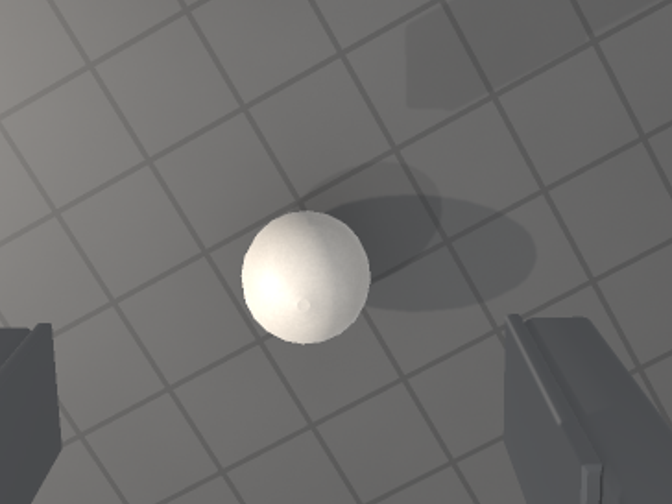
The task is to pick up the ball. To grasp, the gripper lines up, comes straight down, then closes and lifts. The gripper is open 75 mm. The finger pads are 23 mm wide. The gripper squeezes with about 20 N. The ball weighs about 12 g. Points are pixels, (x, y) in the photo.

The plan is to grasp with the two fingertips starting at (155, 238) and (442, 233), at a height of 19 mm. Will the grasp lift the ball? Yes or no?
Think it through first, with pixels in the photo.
Way in: clear.
The fingers overlap it by 15 mm from their tips.
Width at the pads: 33 mm
Once gripped, the pads press on it about 15° from head-on.
Weight: about 12 g
Center of mass: (306, 275), 8 mm horizontally from the middle of where it's gripped
The pads can hold that.
Answer: Yes
